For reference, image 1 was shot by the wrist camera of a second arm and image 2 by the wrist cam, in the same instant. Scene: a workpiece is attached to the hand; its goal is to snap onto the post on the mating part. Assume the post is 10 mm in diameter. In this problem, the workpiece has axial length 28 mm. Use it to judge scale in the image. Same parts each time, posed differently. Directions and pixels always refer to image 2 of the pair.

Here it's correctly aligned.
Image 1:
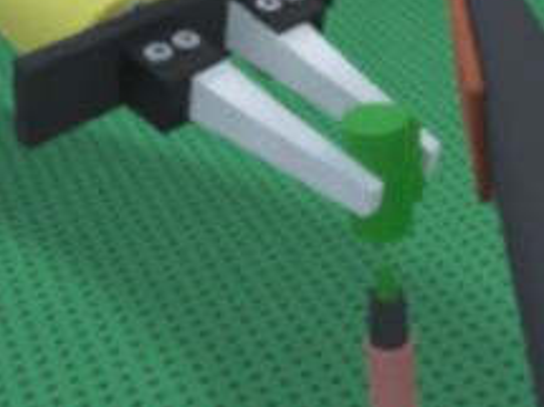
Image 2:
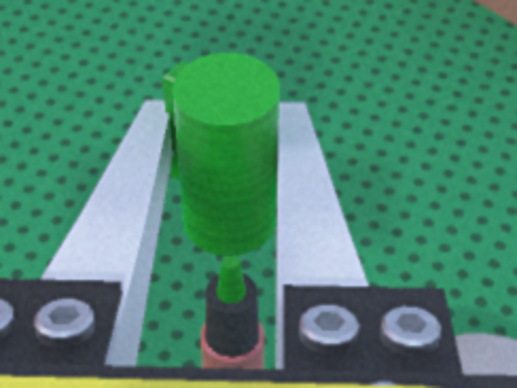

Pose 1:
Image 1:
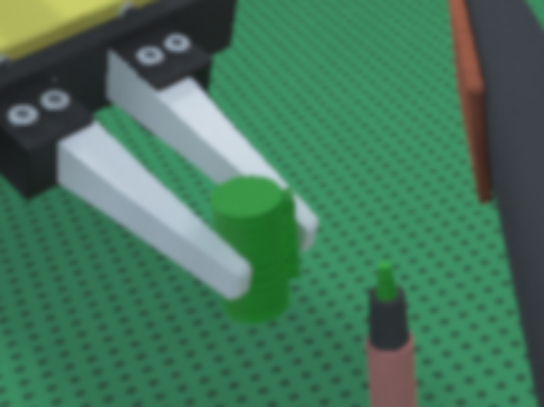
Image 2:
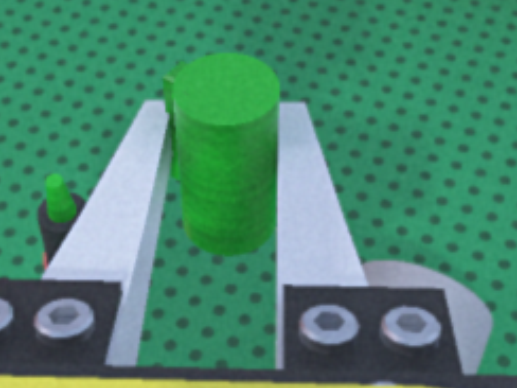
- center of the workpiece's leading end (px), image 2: [229, 220]
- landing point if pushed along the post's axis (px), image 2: [230, 232]
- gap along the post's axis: 3.3 mm

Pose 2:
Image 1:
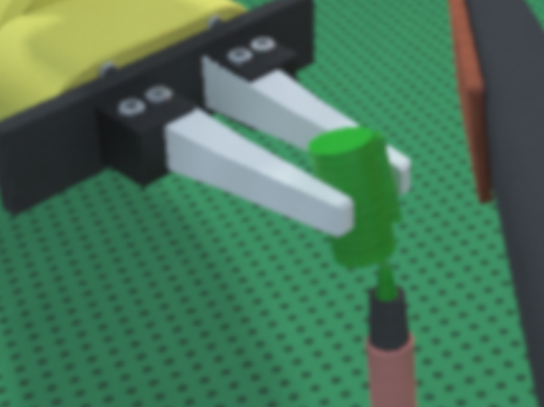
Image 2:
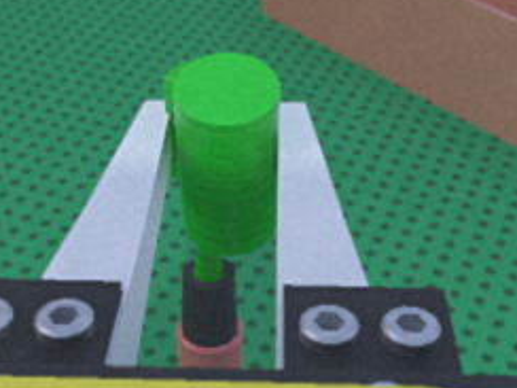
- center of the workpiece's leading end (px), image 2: [229, 220]
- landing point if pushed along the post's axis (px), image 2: [229, 242]
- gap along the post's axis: 4.7 mm

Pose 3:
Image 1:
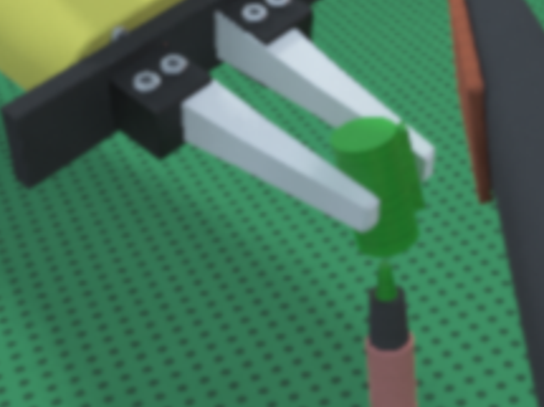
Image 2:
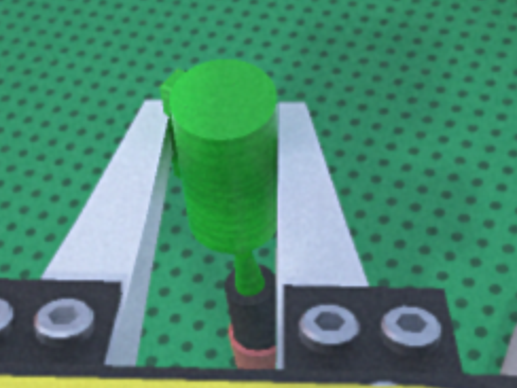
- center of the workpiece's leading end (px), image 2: [234, 216]
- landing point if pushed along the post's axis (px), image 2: [241, 246]
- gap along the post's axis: 7.6 mm

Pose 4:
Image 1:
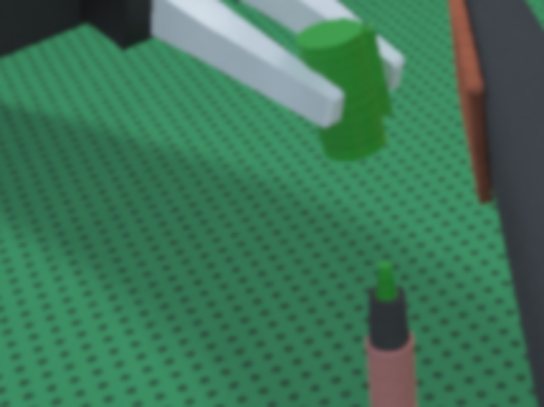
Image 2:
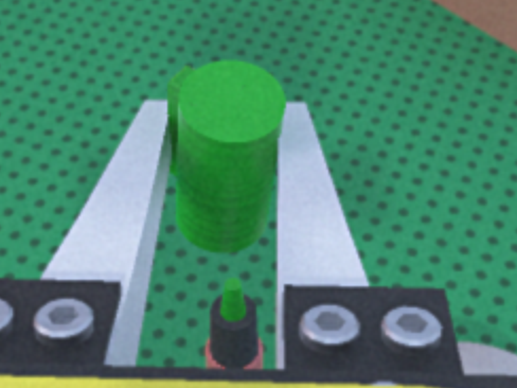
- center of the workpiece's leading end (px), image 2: [221, 214]
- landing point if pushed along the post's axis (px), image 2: [225, 318]
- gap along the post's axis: 28.9 mm
